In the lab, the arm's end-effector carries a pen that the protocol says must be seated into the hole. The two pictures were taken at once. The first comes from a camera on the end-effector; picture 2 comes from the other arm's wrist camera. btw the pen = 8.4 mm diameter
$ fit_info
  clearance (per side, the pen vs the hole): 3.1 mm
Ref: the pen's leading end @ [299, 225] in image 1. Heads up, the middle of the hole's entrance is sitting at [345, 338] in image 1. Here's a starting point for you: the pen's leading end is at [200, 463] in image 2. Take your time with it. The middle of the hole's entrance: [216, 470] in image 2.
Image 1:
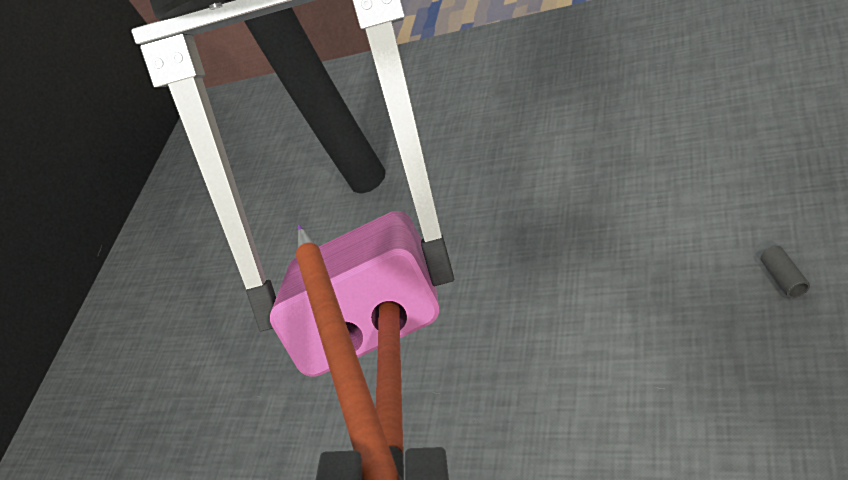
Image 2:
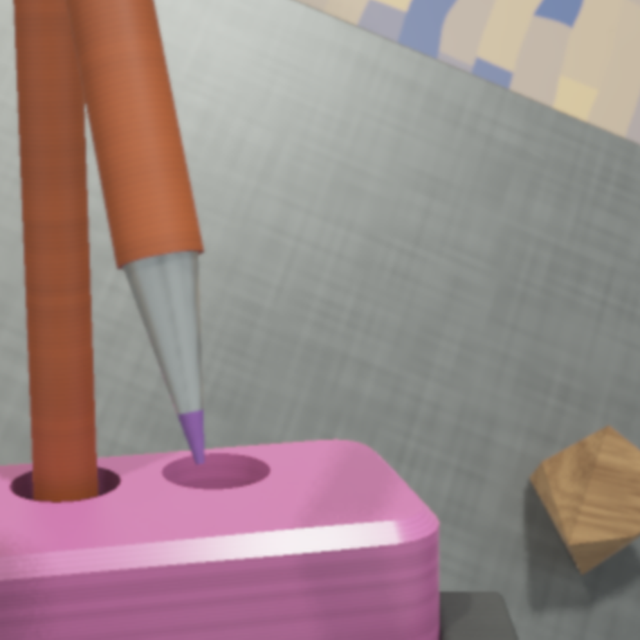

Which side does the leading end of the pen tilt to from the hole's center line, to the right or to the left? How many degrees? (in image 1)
Left, 18°

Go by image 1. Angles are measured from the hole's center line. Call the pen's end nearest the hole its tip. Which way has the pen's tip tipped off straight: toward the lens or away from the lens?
Toward the lens, by 10°.

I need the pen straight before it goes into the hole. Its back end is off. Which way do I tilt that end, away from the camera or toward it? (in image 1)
Toward the camera.

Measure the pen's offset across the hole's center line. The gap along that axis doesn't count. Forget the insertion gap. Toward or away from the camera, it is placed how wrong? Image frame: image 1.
Too much toward the camera

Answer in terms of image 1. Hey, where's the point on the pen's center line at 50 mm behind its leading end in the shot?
[324, 304]

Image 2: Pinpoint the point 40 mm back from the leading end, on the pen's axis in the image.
[119, 49]

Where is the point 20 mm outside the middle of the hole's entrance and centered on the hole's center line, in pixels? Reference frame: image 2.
[213, 324]

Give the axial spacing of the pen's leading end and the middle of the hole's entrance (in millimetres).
20 mm

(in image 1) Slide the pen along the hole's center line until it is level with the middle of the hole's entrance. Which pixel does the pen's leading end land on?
[304, 210]
